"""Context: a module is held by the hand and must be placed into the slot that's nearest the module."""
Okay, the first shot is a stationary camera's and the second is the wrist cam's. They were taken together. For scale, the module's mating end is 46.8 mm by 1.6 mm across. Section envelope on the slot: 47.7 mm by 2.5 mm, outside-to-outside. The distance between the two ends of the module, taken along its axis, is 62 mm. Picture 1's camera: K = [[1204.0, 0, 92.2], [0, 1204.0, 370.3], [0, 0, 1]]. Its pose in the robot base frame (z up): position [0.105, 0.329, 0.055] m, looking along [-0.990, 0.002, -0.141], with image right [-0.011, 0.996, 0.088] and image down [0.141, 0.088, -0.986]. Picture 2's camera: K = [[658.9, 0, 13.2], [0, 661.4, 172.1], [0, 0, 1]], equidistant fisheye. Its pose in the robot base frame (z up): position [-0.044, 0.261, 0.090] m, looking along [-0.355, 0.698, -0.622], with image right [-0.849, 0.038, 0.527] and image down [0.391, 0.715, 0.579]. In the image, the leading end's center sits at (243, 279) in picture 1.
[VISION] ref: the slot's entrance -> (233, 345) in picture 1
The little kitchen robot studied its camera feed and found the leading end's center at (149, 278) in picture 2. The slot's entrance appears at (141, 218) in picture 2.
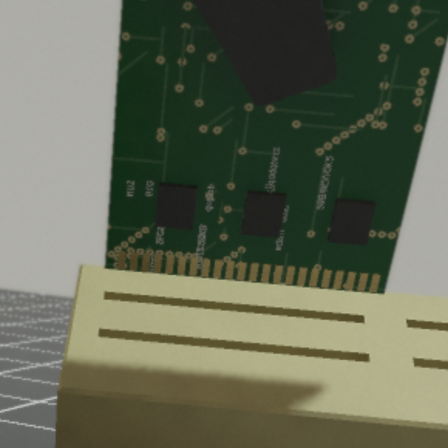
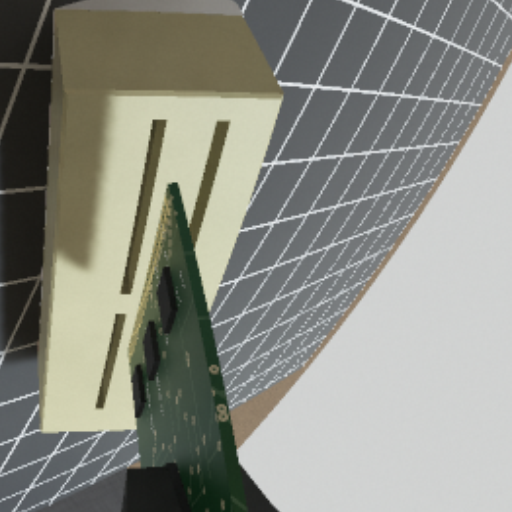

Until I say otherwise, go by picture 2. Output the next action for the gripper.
It's lined up and straight, so push it straight in.
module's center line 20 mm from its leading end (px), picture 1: (259, 175)
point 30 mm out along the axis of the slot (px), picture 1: (256, 198)
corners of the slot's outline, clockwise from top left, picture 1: (98, 328), (369, 353), (370, 362), (97, 336)
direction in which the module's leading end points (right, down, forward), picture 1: [-0.05, 0.77, 0.64]
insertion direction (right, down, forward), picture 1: [-0.05, 0.77, 0.64]
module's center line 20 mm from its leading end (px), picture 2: (165, 378)
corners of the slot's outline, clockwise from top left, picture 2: (152, 119), (167, 119), (131, 293), (119, 294)
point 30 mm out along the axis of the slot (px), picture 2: (164, 354)
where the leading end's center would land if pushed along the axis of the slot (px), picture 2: (139, 218)
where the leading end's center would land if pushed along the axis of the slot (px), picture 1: (233, 346)
